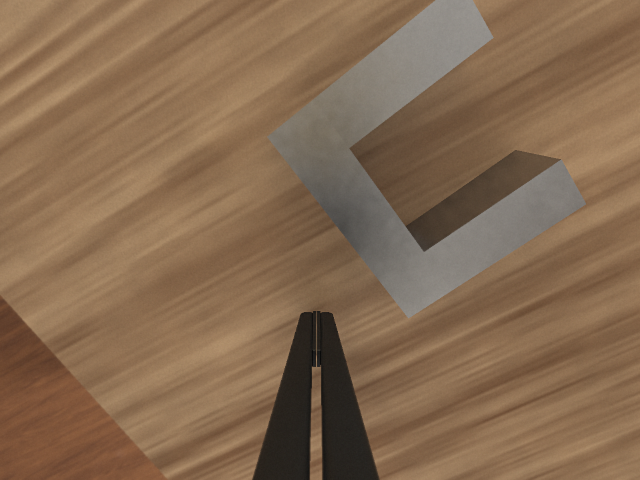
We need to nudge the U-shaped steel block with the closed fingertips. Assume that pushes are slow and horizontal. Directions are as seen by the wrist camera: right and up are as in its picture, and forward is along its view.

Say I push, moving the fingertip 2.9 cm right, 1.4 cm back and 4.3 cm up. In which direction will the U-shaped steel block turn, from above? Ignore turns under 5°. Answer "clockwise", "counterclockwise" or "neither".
counterclockwise

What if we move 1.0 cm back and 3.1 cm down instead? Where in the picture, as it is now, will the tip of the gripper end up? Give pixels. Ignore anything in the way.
[316, 407]
